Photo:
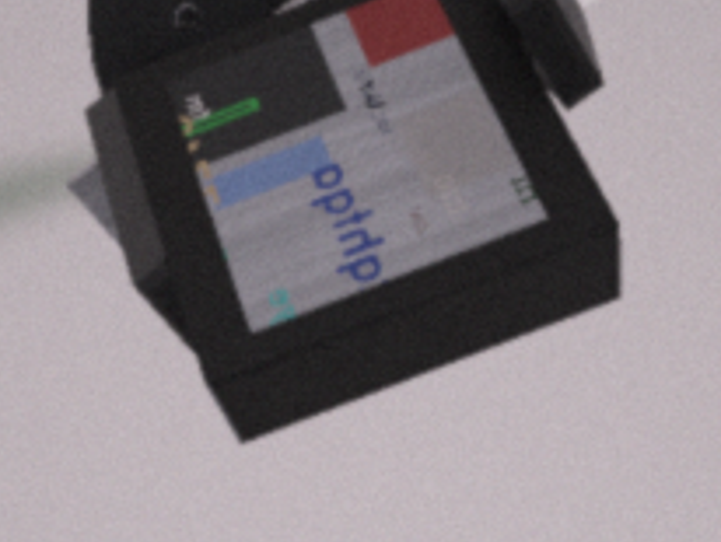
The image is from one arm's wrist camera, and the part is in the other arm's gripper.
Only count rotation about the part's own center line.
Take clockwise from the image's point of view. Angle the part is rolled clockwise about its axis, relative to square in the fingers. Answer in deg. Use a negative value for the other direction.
17
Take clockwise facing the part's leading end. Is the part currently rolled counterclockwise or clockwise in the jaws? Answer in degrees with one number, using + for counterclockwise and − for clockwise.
-17
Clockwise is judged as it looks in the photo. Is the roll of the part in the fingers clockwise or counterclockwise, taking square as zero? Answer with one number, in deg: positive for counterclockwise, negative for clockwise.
-17
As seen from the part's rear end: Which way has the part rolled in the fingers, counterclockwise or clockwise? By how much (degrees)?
counterclockwise, 17°
